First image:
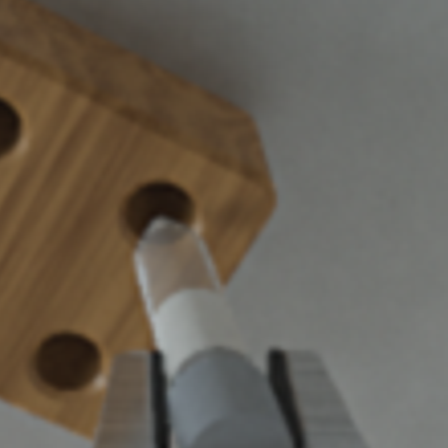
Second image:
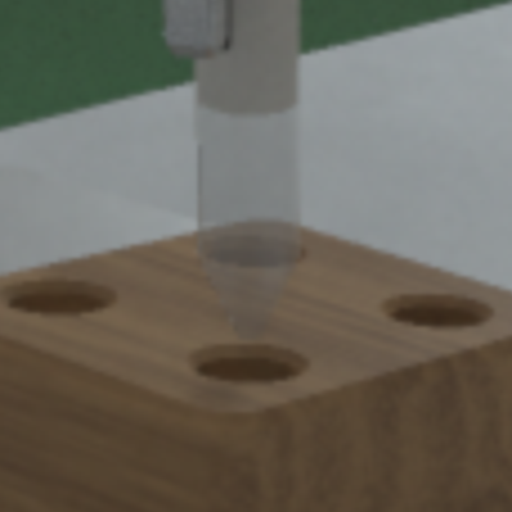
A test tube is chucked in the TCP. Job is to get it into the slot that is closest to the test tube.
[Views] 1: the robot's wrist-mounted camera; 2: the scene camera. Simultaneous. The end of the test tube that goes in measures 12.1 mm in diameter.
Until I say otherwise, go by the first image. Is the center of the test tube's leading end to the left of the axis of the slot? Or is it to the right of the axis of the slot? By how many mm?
left, 0.2 mm
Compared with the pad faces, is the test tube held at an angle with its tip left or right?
left
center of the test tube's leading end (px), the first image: (160, 226)
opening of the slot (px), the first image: (160, 217)
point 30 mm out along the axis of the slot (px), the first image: (169, 308)
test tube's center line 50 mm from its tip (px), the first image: (218, 398)
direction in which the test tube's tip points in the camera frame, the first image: [-0.13, -0.30, 0.95]
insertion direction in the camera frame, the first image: [-0.01, -0.30, 0.95]
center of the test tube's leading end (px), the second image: (249, 335)
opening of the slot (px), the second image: (247, 362)
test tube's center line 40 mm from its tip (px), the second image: (246, 27)
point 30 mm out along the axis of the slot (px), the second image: (253, 128)
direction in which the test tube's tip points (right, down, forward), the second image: [-0.09, 0.89, 0.44]
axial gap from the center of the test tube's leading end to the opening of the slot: 3.5 mm
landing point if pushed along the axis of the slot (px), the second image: (248, 362)
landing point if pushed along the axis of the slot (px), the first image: (159, 216)
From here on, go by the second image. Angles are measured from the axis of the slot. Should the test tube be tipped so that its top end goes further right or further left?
right
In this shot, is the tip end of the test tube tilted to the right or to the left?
It's tilted to the right.
